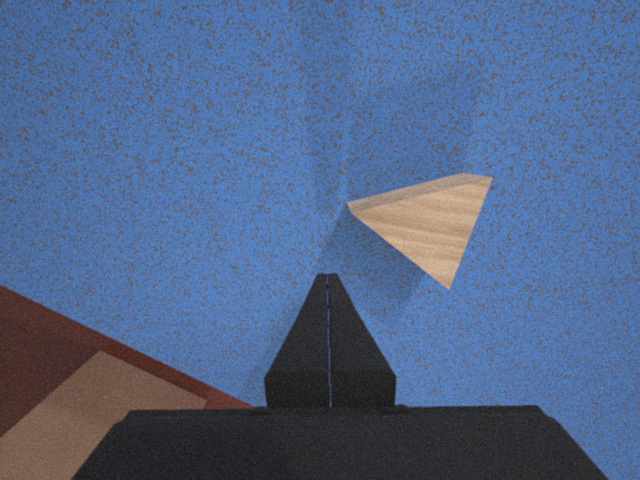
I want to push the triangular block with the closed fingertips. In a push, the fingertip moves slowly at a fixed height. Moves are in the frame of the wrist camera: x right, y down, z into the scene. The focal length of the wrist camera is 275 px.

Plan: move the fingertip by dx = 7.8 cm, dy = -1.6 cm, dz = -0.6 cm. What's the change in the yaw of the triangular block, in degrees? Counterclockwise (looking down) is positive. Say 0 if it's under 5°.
37

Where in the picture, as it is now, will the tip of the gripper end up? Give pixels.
[465, 251]
